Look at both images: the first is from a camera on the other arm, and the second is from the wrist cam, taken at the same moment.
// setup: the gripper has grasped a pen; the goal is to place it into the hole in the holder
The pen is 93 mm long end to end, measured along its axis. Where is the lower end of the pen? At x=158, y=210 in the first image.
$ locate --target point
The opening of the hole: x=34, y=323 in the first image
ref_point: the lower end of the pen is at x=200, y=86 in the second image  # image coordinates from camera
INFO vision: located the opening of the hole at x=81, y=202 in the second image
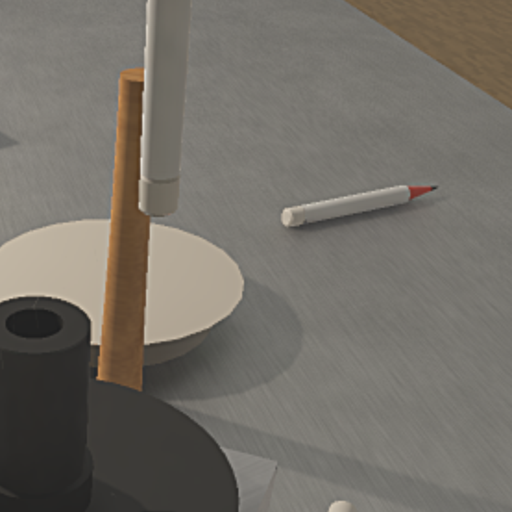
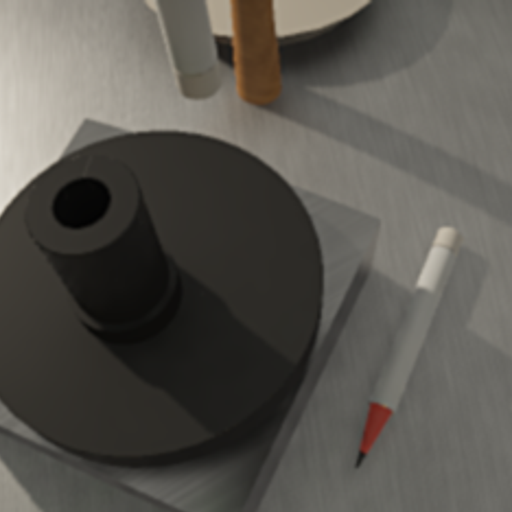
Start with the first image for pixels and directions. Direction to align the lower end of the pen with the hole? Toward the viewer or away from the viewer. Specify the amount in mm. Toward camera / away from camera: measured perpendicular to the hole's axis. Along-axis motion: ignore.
16 mm toward
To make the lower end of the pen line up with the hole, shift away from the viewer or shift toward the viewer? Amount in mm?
16 mm toward
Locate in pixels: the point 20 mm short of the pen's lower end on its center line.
x=162, y=125
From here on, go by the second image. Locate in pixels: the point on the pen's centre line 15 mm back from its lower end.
x=189, y=38
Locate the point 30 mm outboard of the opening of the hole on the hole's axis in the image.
x=42, y=128
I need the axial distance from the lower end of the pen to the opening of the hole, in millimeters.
22
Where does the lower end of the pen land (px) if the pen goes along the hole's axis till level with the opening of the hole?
x=211, y=144
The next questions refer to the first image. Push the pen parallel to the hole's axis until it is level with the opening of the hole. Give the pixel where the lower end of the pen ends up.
x=151, y=292
